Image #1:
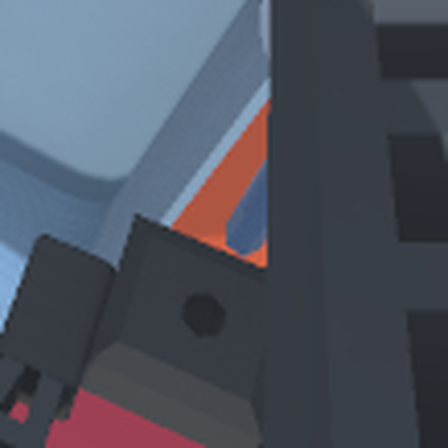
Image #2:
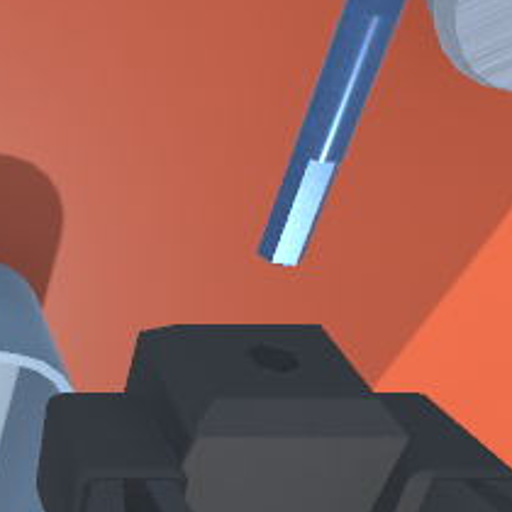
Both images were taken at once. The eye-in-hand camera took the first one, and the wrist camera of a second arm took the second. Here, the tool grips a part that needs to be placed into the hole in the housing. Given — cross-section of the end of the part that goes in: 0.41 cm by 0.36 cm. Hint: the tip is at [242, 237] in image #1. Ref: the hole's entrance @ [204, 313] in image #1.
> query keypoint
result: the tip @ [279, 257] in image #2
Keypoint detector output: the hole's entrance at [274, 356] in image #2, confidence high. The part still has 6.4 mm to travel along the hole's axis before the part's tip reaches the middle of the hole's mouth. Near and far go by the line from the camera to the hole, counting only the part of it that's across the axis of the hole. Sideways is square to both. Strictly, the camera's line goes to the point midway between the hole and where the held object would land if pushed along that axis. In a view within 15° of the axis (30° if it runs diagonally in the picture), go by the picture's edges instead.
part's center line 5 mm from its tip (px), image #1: [251, 222]
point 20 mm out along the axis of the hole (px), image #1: [232, 259]
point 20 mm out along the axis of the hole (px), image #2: [353, 144]
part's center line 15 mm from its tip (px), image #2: [340, 94]
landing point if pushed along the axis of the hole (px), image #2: [259, 315]
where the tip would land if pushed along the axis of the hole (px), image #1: [233, 255]

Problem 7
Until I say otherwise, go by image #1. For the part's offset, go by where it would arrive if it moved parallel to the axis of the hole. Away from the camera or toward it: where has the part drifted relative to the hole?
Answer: Away from it

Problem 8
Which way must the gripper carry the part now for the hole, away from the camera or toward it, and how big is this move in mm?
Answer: Toward the camera, 7 mm.

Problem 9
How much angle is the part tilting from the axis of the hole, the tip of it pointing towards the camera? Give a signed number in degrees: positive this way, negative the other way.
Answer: +2

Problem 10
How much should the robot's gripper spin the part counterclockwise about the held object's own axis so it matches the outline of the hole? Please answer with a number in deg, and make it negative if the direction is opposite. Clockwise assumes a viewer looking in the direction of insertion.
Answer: -18

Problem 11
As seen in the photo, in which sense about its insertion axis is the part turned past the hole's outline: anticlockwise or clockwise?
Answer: anticlockwise

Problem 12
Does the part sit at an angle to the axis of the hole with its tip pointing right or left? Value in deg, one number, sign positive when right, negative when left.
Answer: -2

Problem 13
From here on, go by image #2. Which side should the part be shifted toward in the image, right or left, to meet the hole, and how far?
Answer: Right, 2 mm

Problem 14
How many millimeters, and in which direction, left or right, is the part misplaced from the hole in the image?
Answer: 2 mm, left
